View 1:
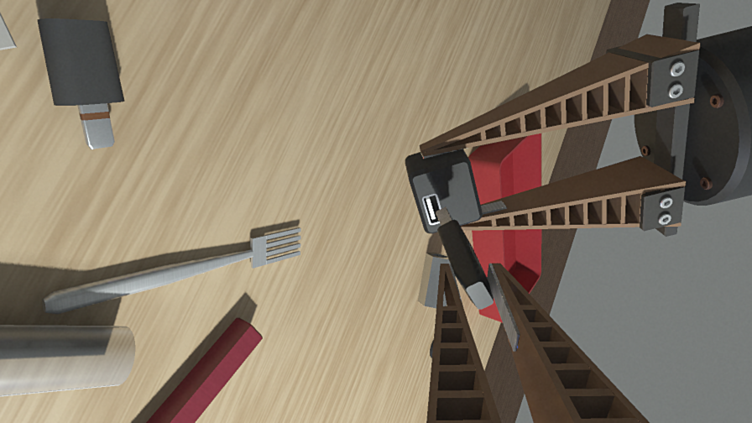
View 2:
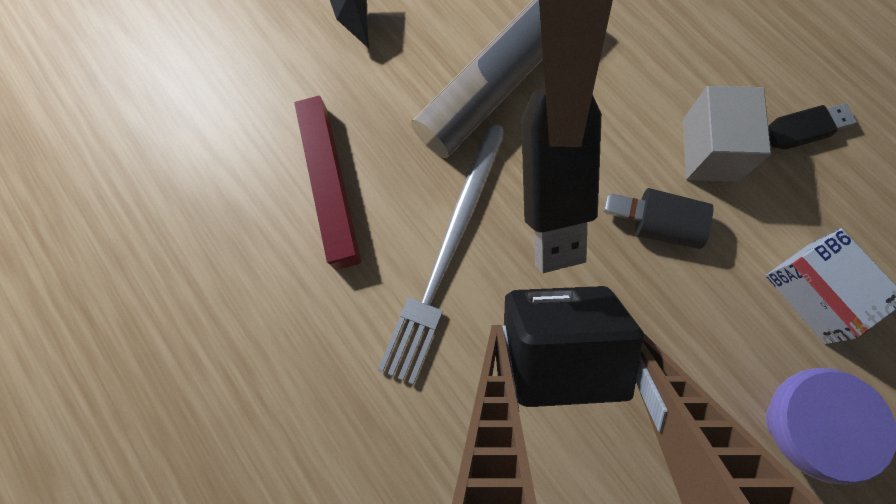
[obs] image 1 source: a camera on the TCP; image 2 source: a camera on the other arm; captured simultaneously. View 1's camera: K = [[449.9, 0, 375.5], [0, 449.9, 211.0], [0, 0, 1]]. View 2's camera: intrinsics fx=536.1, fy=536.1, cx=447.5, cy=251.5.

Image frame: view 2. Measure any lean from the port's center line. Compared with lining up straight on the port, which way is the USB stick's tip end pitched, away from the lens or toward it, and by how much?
Away from the lens, 5°
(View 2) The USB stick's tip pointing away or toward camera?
away
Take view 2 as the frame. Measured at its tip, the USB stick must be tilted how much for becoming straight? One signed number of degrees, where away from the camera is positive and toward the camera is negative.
-5°
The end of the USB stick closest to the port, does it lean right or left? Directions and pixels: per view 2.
It leans right.
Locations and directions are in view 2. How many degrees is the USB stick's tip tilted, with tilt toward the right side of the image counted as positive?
4°
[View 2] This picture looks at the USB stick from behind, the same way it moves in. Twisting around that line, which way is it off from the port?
Counterclockwise.
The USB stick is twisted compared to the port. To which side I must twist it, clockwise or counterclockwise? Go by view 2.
Clockwise
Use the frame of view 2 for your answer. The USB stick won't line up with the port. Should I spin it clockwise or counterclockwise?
Spin it 12° clockwise.
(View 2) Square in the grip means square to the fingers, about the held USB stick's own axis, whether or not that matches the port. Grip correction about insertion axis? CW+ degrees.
+29°
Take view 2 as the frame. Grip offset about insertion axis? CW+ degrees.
-29°
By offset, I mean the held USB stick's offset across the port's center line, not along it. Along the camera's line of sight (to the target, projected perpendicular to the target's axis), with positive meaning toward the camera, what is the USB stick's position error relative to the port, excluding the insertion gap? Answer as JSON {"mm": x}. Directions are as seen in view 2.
{"mm": 3.6}
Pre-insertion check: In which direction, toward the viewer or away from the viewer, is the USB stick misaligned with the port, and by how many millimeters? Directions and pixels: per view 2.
Toward the viewer, 3.6 mm
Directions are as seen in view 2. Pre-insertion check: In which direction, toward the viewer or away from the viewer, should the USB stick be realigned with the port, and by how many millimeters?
Away from the viewer, 3.6 mm
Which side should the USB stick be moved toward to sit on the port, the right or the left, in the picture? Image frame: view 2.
left
